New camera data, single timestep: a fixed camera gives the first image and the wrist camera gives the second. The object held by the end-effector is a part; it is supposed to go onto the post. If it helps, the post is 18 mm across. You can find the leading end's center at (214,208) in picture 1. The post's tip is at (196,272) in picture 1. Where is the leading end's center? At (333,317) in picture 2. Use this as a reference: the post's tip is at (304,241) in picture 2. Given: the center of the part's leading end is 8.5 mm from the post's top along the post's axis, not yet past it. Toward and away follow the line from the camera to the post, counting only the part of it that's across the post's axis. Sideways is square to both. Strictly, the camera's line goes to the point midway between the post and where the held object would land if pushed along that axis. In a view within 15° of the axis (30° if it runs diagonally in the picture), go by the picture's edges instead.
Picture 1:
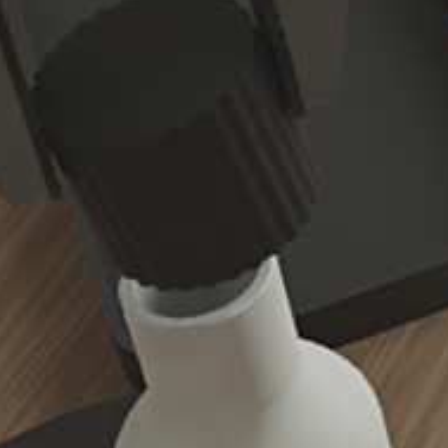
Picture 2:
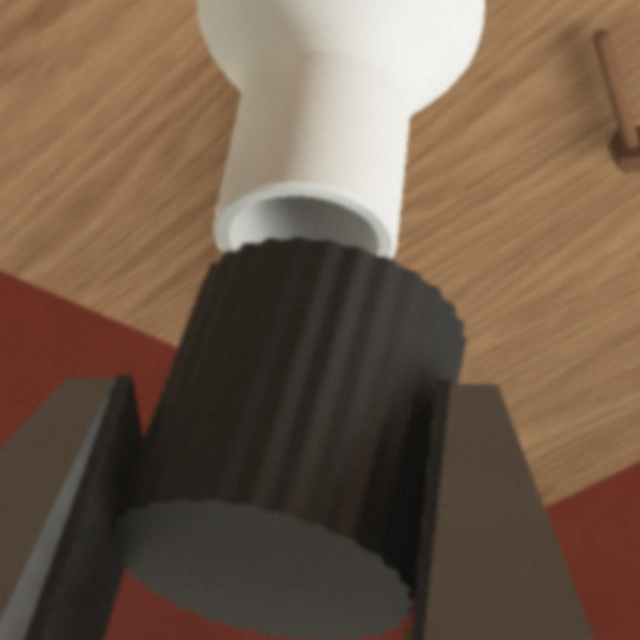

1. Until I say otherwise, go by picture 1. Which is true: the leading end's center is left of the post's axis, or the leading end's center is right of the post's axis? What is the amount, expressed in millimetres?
3.9 mm right
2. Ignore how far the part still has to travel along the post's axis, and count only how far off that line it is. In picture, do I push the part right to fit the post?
No
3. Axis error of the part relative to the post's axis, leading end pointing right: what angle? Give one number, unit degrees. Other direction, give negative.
8
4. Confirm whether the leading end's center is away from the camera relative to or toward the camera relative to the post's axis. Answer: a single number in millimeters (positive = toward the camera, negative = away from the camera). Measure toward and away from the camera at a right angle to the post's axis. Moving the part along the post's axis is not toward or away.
-0.4
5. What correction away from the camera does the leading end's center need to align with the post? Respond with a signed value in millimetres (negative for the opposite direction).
-0.4
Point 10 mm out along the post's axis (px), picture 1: (178,211)
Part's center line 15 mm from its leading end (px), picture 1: (170,120)
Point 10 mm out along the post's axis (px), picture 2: (290,332)
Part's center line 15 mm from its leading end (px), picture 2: (289,471)
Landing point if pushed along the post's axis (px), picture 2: (343,240)
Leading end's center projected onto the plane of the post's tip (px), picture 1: (229,259)
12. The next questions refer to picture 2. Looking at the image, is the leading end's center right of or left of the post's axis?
Right
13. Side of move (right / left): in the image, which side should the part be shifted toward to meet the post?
Left
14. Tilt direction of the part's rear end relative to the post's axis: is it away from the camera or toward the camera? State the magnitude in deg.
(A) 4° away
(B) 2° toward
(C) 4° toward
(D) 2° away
D
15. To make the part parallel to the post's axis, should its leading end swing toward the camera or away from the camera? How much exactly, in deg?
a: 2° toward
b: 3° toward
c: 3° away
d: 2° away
d
